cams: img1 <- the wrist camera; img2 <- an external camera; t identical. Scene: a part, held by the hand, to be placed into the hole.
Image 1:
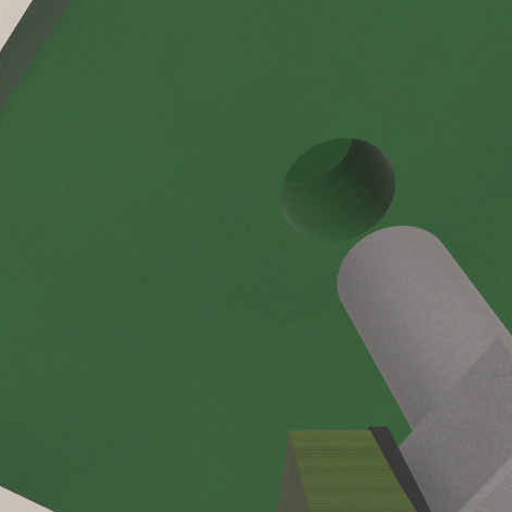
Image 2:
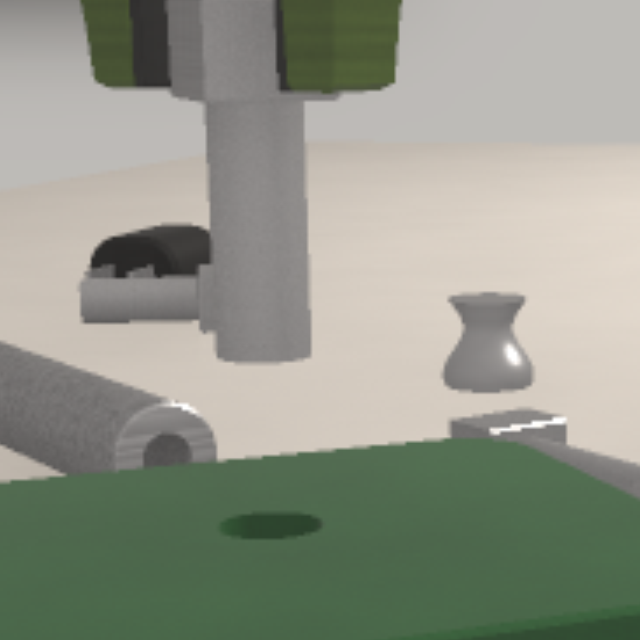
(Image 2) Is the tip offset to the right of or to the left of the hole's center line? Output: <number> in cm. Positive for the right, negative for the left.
0.02
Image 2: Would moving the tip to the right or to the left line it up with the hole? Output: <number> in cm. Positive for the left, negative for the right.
0.02
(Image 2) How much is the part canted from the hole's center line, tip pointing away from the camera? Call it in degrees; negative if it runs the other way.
0
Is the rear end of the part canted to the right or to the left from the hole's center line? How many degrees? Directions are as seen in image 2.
0°
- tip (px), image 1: [393, 276]
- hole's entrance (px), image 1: [337, 191]
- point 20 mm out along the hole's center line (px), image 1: [385, 266]
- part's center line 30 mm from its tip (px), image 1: [496, 435]
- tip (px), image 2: [264, 355]
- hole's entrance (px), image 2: [270, 525]
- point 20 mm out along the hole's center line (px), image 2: [263, 374]
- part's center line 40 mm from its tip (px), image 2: [251, 29]
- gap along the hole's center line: 2.25 cm
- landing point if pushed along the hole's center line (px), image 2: [271, 525]
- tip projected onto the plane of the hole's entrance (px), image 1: [339, 190]
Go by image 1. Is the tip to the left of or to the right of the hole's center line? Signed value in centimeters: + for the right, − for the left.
0.01
